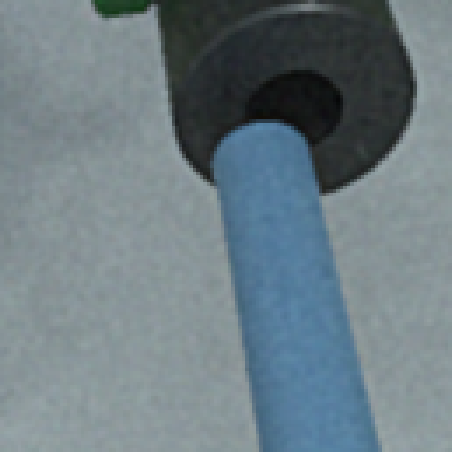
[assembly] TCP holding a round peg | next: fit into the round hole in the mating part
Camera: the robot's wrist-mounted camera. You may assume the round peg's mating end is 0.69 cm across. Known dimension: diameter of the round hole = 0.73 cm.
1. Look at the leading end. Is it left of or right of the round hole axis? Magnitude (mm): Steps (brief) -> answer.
Leading end at (260, 160), round hole at (294, 112)
Gap along the axis ≈ 3.9 mm
Pushed straight in, it lands at (253, 129)
Its miss has a component of 43.1 px left
Scale that way ≈ 13.86 px/mm
Offset = 43.1 / 13.86 = 3.1 mm
Answer: 3.1 mm left

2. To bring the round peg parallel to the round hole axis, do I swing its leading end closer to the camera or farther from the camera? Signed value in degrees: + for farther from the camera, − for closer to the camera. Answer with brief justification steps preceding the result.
Leading end at (260, 160)
20 mm back along its center line: (301, 363)
If it were straight, that would be at (302, 355)
The difference has a component of 7.9 px farther from the camera
At about 11.22 px/mm, that's 7.9 / 11.22 = 0.7 mm
Its back end leans asin(0.7 / 20) = 2° that way, so its leading end points closer to the camera
Answer: +2

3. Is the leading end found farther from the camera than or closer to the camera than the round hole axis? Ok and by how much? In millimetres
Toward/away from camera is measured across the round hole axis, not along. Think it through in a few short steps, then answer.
Leading end at (260, 160), round hole at (294, 112)
Gap along the axis ≈ 3.9 mm
Pushed straight in, it lands at (253, 129)
Its miss has a component of 7.0 px farther from the camera
Scale that way ≈ 10.89 px/mm
Offset = 7.0 / 10.89 = 0.6 mm
Answer: 0.6 mm farther
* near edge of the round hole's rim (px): (285, 72)
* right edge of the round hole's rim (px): (343, 99)
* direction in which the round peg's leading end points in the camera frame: [0.01, -0.70, 0.71]
